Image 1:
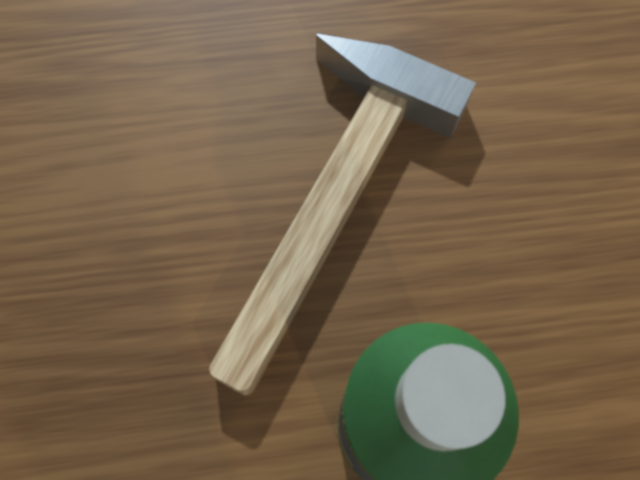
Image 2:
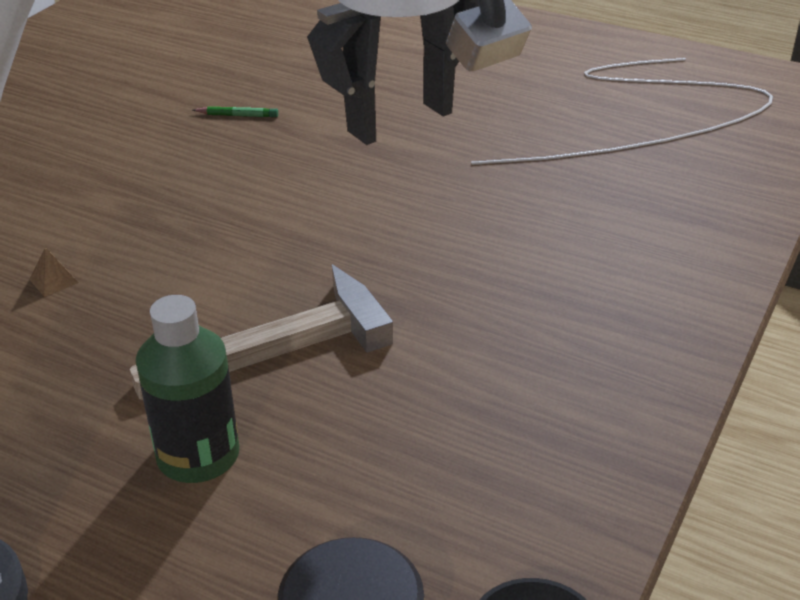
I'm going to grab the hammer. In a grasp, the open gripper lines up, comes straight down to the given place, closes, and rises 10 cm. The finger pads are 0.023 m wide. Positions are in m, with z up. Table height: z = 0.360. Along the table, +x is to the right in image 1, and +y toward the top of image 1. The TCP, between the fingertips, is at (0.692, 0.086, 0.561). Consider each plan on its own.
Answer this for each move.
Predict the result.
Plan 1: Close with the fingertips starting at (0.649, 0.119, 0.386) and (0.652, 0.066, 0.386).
The fingers miss it, and close on air.
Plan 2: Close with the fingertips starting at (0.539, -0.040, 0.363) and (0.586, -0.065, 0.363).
A finger hits the bottle on the way in.
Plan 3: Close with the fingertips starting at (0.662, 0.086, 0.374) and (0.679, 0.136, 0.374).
A finger hits the hammer on the way in.
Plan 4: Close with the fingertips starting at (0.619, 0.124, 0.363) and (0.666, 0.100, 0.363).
A finger hits the hammer on the way in.
